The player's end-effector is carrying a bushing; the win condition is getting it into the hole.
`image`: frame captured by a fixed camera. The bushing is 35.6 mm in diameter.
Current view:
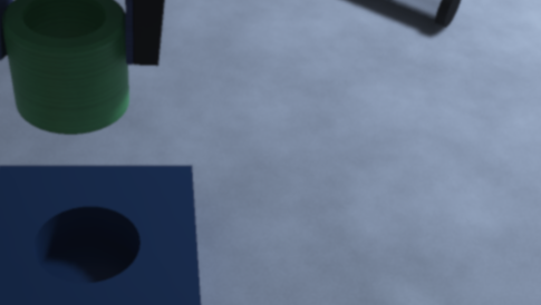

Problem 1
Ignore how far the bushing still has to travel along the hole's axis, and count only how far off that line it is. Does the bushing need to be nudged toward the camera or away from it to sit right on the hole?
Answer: Toward it
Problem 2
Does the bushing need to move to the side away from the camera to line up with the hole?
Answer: No
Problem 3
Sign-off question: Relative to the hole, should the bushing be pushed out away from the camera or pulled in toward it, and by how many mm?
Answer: In toward the camera, 1.6 mm
